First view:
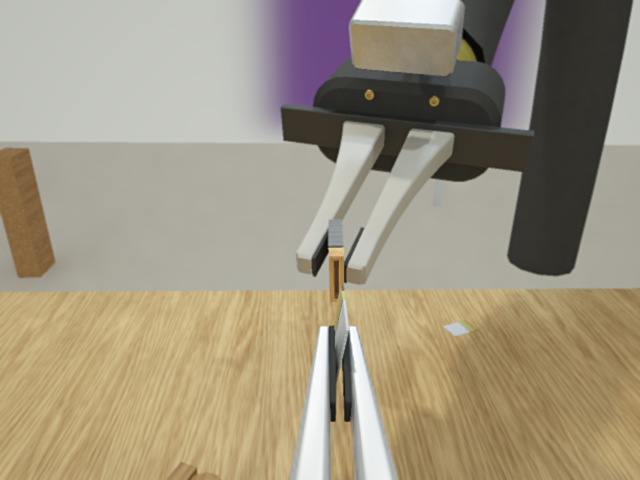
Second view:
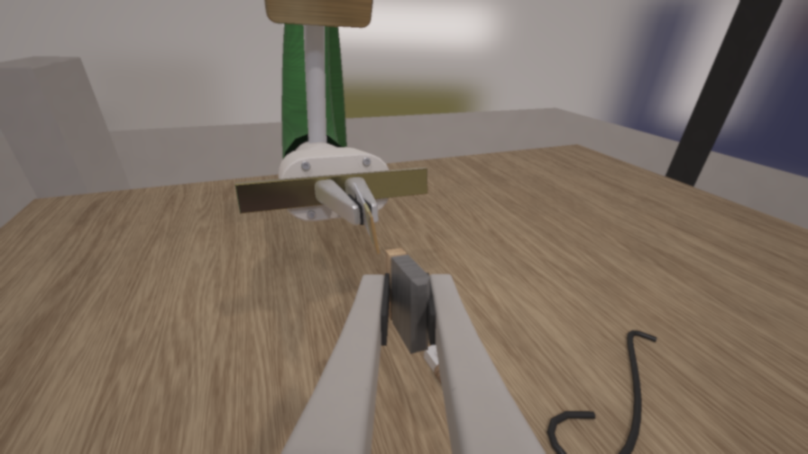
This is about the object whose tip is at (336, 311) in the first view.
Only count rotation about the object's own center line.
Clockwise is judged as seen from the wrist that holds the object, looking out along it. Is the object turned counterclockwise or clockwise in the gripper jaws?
clockwise
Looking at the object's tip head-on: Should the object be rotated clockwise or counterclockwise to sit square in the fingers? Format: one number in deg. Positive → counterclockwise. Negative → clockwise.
-10
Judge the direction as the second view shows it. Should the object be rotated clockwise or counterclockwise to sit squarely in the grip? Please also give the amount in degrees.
10° clockwise
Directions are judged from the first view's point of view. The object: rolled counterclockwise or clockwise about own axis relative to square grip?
clockwise
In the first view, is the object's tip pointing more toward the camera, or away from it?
away
